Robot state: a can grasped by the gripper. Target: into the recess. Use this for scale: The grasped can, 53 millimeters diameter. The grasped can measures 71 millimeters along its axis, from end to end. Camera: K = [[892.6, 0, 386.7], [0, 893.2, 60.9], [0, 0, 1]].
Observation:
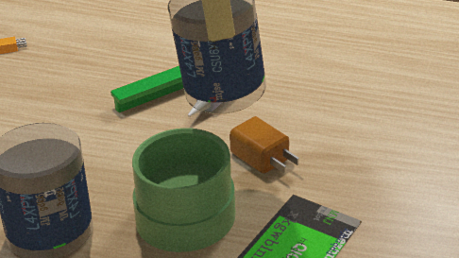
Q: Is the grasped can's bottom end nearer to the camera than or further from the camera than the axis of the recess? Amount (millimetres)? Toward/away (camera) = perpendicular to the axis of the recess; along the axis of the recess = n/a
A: 32.5 mm further
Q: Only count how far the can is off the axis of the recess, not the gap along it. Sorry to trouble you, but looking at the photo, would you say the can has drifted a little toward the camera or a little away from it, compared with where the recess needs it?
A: away
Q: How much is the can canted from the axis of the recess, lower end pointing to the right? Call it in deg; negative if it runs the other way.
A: +6
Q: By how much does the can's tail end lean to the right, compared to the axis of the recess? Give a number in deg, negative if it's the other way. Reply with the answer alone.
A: -6
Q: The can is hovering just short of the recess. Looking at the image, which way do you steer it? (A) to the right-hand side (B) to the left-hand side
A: B
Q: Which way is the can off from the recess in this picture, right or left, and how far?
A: Right, 30.8 mm
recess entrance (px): (181, 156)
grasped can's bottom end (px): (226, 91)
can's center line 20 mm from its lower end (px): (222, 66)
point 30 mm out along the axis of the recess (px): (178, 119)
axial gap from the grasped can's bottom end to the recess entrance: 26.0 mm
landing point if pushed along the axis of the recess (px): (227, 122)
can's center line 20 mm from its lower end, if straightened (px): (225, 66)
